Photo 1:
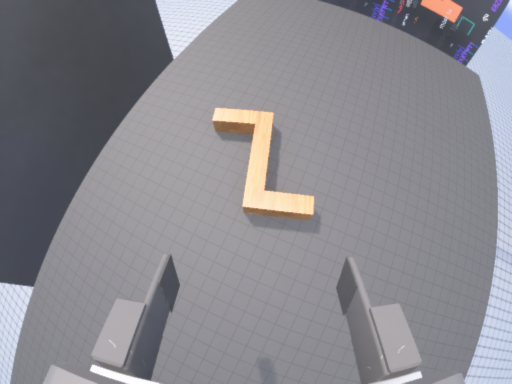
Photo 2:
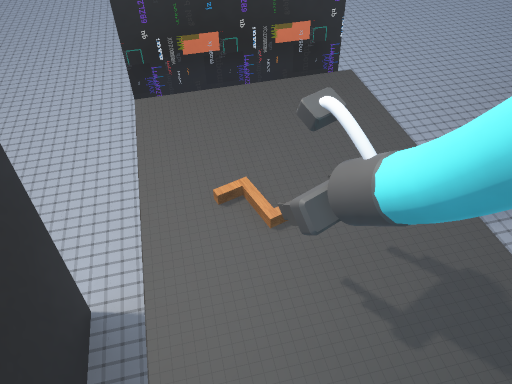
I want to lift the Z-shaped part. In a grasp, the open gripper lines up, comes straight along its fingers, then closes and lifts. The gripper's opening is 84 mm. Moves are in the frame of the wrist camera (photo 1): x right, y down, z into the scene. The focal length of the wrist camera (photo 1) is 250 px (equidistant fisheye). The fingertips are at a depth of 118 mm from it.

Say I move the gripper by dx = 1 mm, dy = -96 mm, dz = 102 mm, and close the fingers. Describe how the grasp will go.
The fingers miss it, and close on air.

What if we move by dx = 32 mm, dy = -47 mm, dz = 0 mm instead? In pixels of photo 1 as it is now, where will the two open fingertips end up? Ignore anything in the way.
(238, 178) and (398, 181)

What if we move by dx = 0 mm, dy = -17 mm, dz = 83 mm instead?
(206, 219) and (308, 221)
